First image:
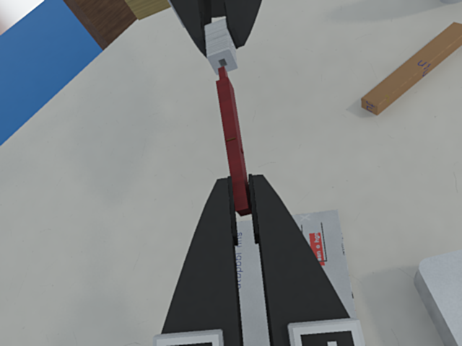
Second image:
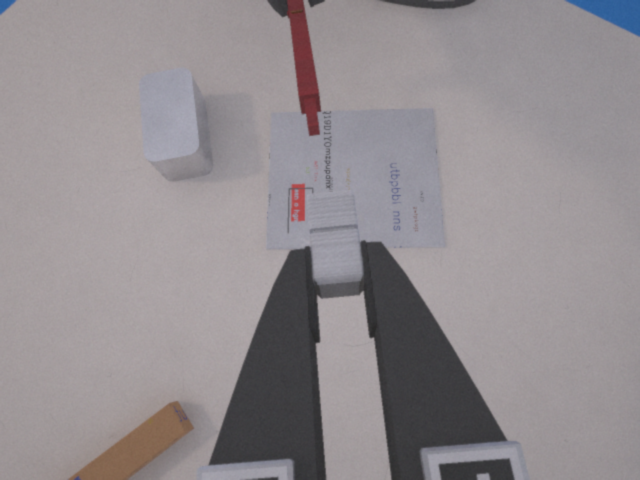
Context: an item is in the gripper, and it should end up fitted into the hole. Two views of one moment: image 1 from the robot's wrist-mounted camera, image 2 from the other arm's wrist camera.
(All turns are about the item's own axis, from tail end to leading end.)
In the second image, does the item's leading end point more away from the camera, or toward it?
toward

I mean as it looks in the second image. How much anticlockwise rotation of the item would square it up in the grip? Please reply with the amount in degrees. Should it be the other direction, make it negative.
+15
